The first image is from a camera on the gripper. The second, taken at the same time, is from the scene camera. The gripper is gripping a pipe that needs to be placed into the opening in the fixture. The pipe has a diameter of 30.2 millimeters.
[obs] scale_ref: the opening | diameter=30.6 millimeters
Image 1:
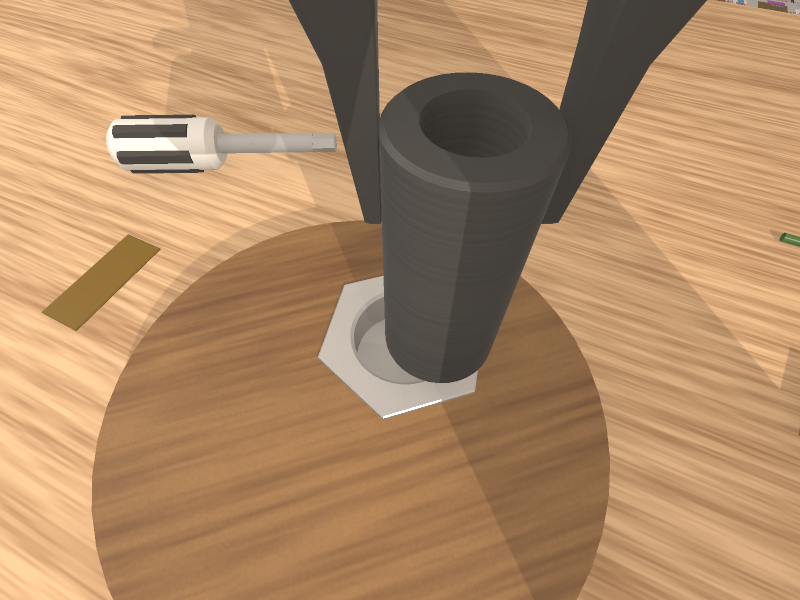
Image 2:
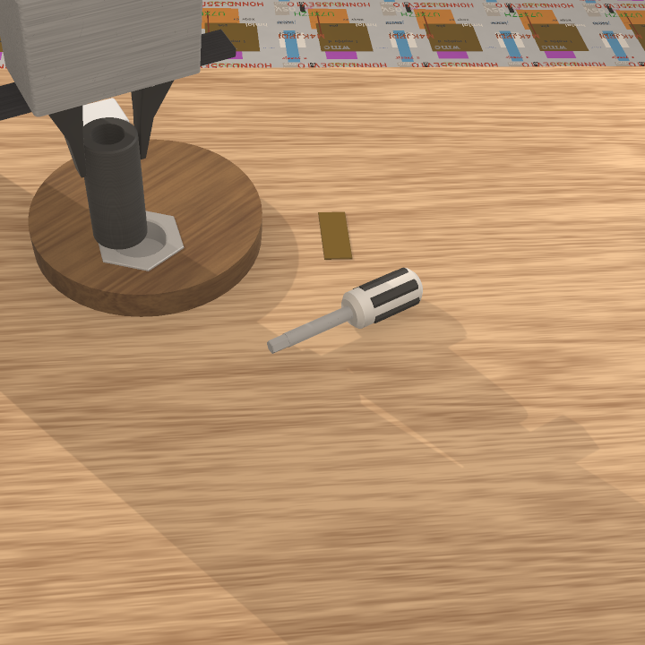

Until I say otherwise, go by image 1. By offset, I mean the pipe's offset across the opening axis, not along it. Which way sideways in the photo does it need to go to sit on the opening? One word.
left
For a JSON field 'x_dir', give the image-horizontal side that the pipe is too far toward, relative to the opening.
right
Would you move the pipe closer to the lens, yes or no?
No
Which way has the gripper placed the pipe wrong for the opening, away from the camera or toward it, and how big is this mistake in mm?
Toward the camera, 2 mm.
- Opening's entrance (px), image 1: (404, 333)
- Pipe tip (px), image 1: (438, 333)
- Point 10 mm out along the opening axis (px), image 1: (405, 315)
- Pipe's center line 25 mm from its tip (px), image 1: (447, 281)
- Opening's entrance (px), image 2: (139, 237)
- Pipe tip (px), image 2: (120, 230)
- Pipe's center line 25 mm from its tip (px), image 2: (116, 197)
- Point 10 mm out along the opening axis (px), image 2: (137, 224)
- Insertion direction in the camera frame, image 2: [-0.07, 0.66, 0.75]
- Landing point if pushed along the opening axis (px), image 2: (121, 239)
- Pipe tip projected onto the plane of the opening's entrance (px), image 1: (436, 343)
